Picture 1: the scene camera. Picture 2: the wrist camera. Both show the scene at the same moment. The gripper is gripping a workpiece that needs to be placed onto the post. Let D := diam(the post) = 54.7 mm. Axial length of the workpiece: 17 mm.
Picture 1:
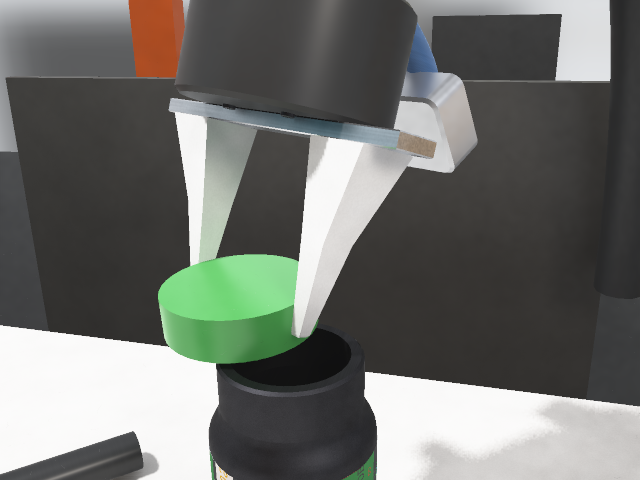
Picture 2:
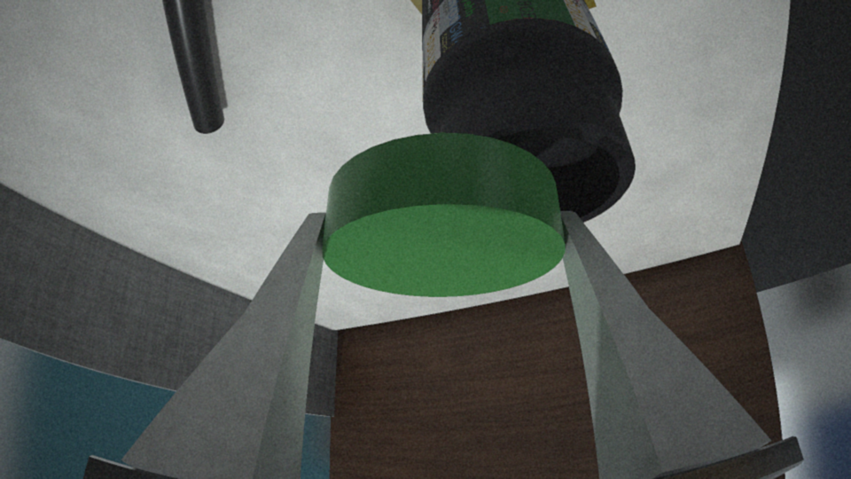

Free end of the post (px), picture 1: [290, 353]
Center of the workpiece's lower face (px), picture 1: [242, 323]
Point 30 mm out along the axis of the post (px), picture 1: [287, 277]
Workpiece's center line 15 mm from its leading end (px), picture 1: [238, 288]
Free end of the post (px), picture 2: [541, 190]
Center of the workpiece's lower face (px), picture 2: [442, 202]
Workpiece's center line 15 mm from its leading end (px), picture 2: [443, 255]
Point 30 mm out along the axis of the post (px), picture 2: [556, 294]
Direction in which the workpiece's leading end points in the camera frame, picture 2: [0.00, -0.91, 0.41]
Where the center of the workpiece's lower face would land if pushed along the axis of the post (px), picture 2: [442, 192]
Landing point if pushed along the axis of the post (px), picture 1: [242, 330]

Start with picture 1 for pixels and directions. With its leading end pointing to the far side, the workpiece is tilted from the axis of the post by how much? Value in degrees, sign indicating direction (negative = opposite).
1.3

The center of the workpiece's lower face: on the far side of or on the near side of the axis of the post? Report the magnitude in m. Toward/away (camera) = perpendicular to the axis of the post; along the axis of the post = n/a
Far side, 0.0206 m
